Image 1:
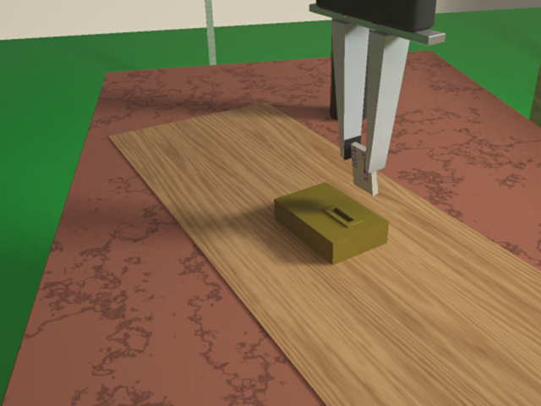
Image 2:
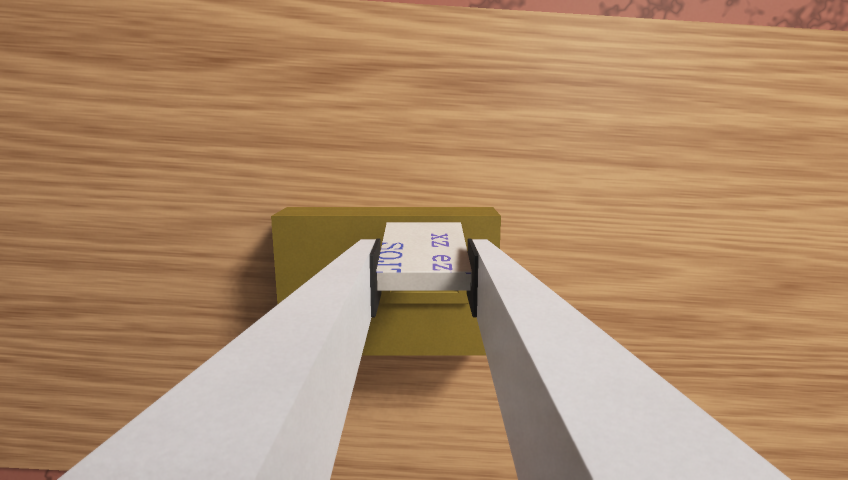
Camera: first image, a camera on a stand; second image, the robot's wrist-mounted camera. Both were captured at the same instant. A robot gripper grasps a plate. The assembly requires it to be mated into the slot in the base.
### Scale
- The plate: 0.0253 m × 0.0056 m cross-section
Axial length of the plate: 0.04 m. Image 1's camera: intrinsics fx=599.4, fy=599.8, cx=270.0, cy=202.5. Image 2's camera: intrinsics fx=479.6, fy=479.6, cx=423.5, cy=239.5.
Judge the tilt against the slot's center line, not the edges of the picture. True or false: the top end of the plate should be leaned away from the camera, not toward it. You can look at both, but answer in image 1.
True
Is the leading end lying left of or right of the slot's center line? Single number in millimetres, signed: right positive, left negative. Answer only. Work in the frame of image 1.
19
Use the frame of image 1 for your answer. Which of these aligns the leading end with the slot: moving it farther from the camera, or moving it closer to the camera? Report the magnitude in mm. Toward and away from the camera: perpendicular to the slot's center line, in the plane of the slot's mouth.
closer, 16 mm
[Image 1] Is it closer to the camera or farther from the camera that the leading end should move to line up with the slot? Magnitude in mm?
closer, 16 mm
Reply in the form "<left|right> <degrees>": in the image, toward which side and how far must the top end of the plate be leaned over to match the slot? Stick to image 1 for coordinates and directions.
right 6
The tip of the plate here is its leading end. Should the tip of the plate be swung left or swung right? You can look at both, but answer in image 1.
It should be swung left.
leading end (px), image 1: (365, 188)
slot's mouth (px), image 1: (341, 214)
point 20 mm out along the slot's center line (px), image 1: (342, 193)
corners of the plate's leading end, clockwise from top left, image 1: (353, 184), (358, 181), (378, 193), (372, 196)
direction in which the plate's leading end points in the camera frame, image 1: [0.15, 0.82, 0.55]
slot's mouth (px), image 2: (424, 284)
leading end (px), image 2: (423, 230)
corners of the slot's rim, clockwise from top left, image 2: (391, 277), (457, 277), (457, 291), (391, 291)
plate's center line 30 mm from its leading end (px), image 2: (423, 266)
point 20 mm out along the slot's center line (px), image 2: (424, 302)
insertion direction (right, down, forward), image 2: [0.00, -0.23, 0.97]
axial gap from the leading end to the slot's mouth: 17 mm
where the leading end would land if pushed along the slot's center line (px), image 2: (423, 220)
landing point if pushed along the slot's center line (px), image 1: (364, 205)
